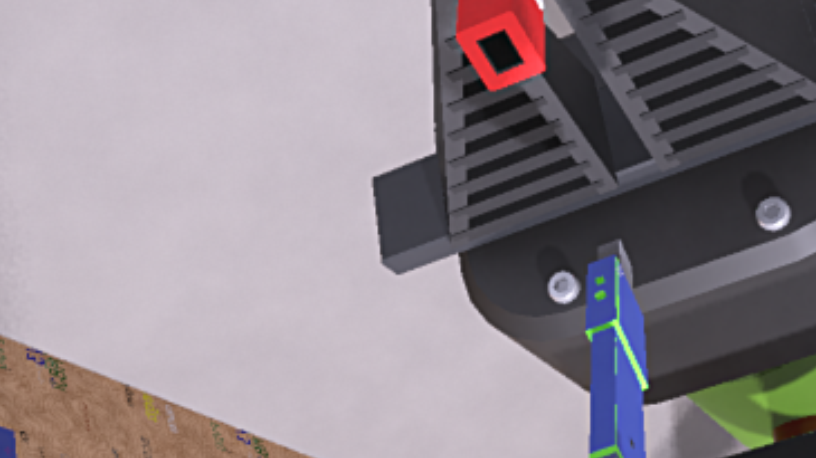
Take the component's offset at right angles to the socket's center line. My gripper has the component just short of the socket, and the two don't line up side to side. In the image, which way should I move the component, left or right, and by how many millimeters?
Left, 12 mm
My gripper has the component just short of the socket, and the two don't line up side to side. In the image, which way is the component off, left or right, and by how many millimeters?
Right, 12 mm
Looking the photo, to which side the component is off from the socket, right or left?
Right
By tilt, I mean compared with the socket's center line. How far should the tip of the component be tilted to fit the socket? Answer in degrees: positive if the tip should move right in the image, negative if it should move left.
-3°
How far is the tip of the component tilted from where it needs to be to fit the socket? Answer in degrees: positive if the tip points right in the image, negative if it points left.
+3°
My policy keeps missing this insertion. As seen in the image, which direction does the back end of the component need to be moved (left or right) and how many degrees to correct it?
Right, 3 degrees
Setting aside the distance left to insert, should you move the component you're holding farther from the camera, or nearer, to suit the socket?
Nearer
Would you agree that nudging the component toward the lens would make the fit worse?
No
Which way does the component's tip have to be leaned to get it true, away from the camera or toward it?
Toward
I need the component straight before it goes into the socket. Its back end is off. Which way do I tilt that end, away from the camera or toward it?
Away from the camera.
